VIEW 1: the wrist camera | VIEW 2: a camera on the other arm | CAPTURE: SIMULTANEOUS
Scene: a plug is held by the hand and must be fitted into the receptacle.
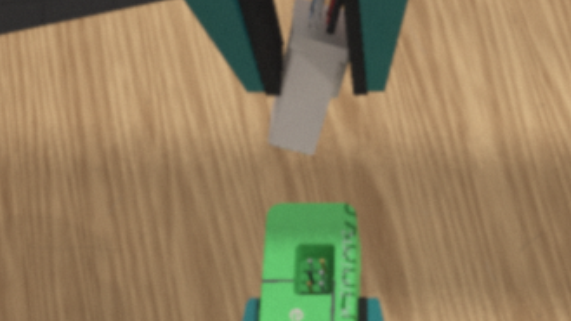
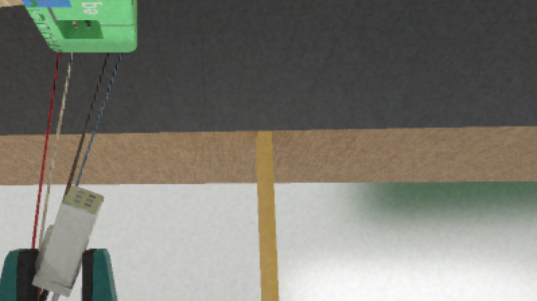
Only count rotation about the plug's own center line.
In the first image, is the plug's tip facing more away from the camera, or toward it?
Away
